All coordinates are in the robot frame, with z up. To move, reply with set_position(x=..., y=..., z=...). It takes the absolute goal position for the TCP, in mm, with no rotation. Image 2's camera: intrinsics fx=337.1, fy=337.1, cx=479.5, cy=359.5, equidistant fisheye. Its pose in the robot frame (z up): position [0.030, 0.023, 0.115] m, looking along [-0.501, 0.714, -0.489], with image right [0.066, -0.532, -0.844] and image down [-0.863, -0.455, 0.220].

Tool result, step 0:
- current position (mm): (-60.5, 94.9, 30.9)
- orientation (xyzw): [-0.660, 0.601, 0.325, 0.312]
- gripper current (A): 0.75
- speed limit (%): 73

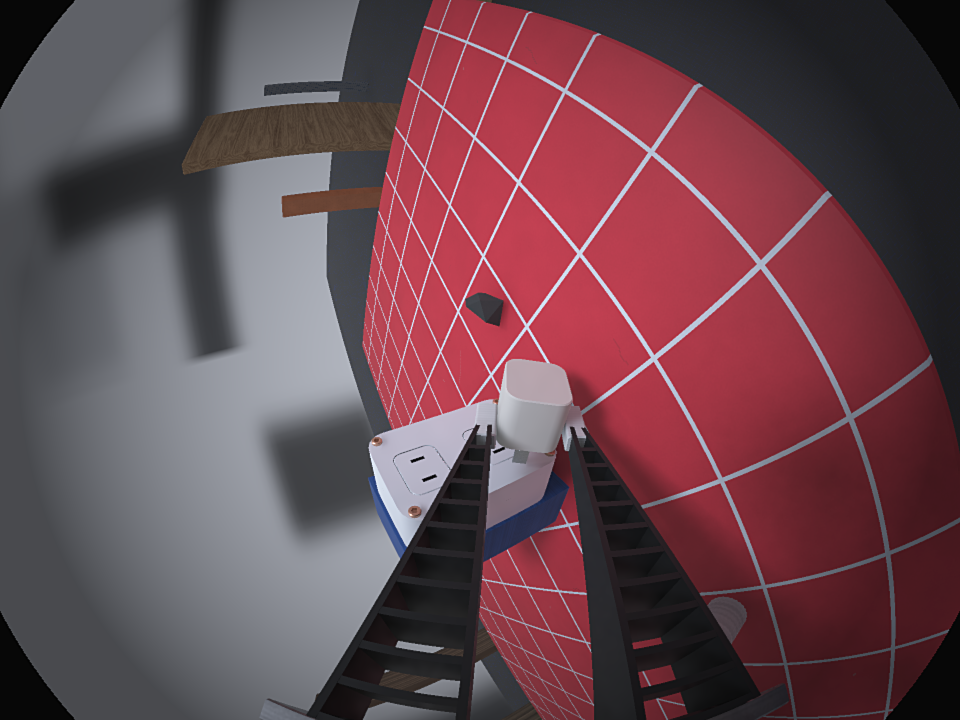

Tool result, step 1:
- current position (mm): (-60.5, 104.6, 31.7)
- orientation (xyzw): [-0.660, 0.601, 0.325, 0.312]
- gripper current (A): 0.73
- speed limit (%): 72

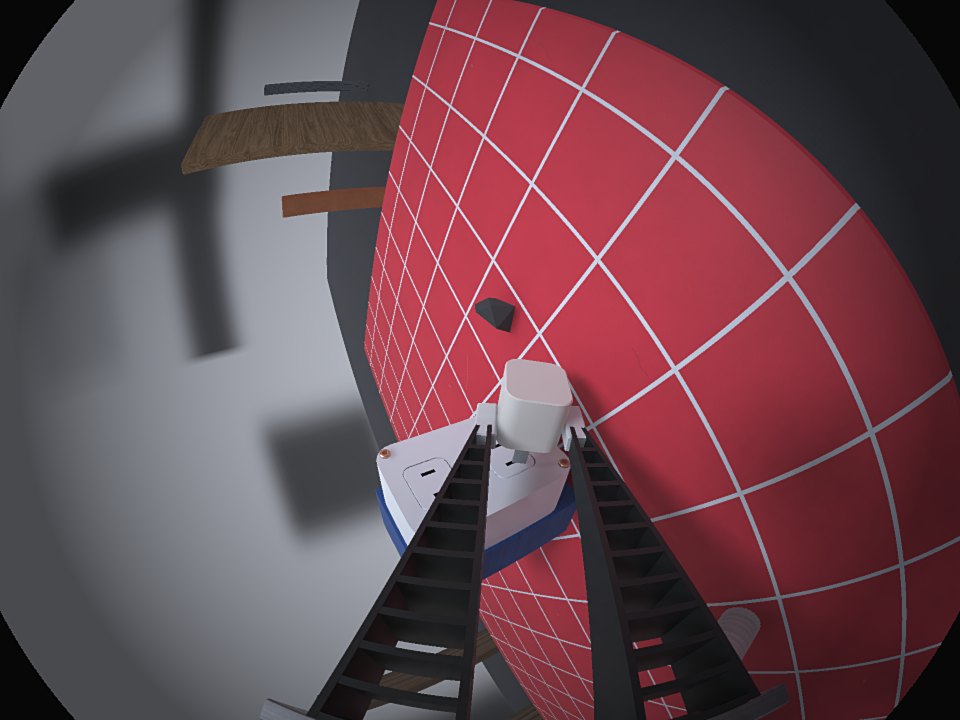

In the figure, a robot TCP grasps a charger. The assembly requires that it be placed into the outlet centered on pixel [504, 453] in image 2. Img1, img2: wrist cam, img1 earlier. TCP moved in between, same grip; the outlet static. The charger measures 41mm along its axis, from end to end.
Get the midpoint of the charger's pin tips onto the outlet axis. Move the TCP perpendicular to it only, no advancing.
set_position(x=-60.5, y=110.1, z=35.5)
